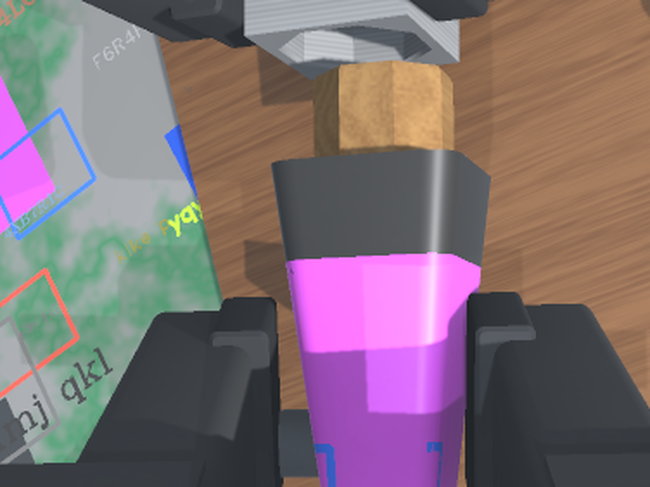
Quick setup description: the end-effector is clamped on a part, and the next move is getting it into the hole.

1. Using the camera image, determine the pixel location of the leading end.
[383, 76]
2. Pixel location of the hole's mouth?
[355, 49]
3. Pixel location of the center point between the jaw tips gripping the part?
[372, 391]
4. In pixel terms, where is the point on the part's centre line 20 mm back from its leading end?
[386, 242]
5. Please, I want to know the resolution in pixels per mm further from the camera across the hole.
2.5
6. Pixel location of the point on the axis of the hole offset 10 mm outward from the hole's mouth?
[355, 132]
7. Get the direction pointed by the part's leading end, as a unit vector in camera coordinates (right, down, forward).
[-0.02, -1.00, 0.01]
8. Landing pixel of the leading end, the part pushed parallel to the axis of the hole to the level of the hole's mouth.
[382, 54]
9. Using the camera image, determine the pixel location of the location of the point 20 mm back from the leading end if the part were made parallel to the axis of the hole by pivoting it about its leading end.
[384, 241]
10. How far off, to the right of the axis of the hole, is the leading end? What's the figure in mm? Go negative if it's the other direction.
3.3
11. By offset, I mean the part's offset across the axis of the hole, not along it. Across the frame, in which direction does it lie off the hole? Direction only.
right
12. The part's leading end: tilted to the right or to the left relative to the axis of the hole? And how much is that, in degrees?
0.6° left
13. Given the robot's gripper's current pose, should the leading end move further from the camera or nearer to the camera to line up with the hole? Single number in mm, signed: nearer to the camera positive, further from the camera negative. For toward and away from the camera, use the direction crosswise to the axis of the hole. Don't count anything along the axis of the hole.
2.1
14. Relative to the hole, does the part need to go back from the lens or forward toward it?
Forward toward the lens, 2.1 mm.
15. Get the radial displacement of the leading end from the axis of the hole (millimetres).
3.9
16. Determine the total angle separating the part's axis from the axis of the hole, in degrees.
2.6
